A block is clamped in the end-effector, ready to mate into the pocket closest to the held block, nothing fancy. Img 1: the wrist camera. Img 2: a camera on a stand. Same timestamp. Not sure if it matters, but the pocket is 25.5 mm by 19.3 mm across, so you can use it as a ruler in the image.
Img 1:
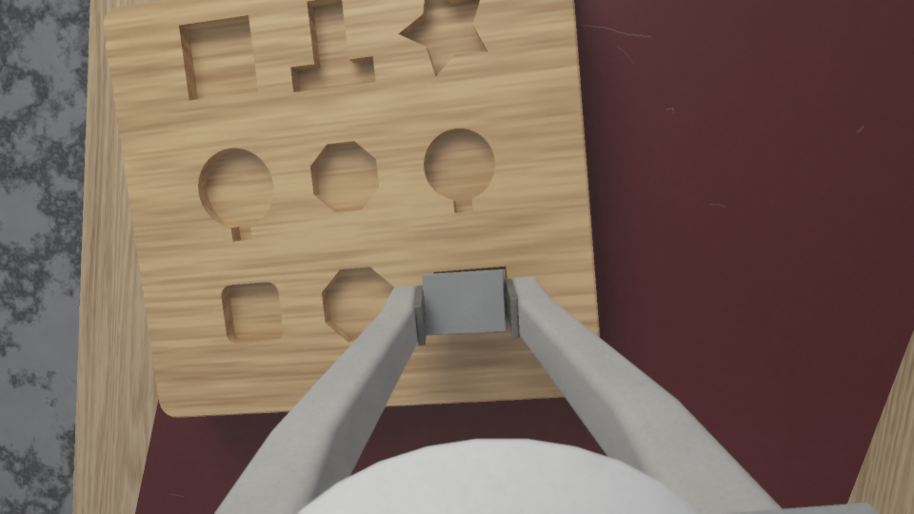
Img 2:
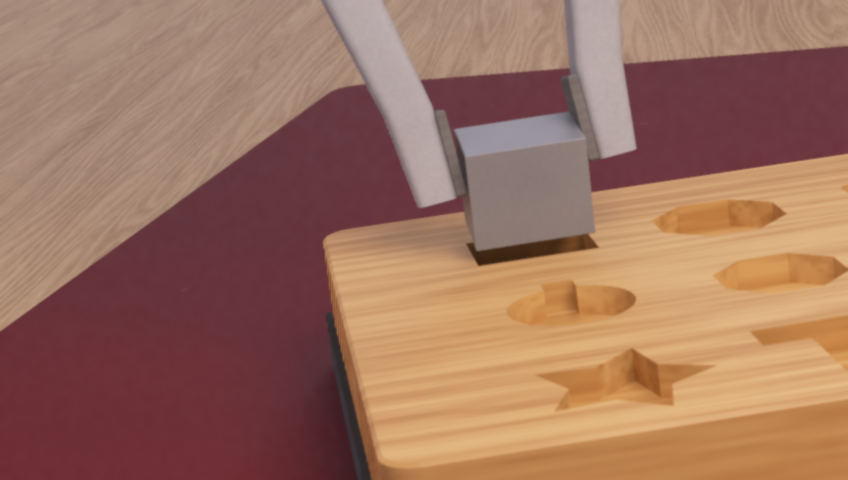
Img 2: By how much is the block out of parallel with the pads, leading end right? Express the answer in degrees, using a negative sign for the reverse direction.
-7
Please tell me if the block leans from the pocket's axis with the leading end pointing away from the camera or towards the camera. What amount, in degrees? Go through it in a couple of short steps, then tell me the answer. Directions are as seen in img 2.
Leading end at [529, 226]
20 mm back along its center line: [518, 137]
If it were straight, that would be at [518, 134]
The difference has a component of 2.3 px towards the camera
At about 1.01 px/mm, that's 2.3 / 1.01 = 2.3 mm
Its tail end leans asin(2.3 / 20) = 7° that way, so its leading end points away from the camera
Answer: Away, 7 degrees
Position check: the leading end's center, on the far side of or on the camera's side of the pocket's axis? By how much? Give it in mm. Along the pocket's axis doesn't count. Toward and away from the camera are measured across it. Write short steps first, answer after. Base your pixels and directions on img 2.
Leading end at [529, 226], pocket at [531, 245]
Gap along the axis ≈ 4.1 mm
Pushed straight in, it lands at [531, 245]
Its miss has a component of 0.0 px away from the camera
Scale that way ≈ 1.25 px/mm
Offset = 0.0 / 1.25 = 0.0 mm
Answer: 0.0 mm
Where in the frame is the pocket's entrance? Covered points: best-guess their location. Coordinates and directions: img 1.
[471, 296]
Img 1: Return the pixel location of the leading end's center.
[470, 298]
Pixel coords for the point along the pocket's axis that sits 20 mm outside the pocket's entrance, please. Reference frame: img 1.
[465, 307]
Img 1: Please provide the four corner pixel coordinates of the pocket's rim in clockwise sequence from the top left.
[433, 272], [505, 266], [510, 321], [438, 326]
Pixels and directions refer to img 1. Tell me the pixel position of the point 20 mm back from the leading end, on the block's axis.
[464, 302]
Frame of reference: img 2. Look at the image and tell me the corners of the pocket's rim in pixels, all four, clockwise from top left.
[465, 243], [581, 225], [599, 247], [478, 266]
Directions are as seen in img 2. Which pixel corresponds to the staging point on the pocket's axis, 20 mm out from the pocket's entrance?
[520, 153]
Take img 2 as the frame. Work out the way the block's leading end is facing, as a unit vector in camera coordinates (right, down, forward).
[0.12, 0.92, 0.36]
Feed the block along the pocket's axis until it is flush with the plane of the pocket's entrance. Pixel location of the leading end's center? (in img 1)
[471, 296]
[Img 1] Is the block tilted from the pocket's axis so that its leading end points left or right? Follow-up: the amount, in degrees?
0 degrees
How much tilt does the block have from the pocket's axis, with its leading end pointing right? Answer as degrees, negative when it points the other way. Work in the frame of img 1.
0
